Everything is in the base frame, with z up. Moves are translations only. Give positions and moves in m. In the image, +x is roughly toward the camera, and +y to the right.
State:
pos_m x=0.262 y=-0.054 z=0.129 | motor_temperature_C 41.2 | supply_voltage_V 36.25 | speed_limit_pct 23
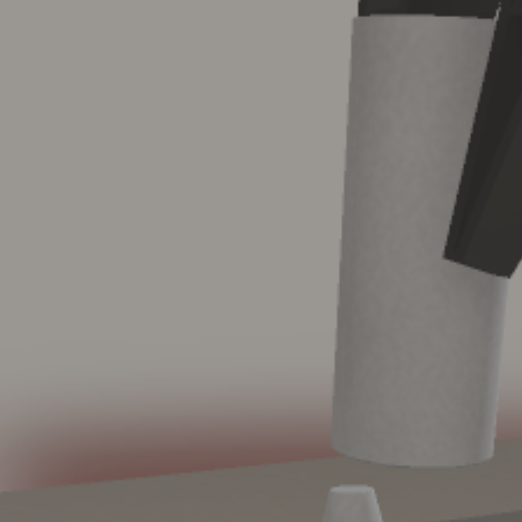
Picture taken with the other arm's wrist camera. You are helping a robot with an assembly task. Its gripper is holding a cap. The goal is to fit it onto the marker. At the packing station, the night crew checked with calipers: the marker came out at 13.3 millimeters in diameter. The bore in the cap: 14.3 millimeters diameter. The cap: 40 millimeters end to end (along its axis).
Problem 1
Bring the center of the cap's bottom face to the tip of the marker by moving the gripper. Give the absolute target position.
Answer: x=0.277 y=-0.060 z=0.128
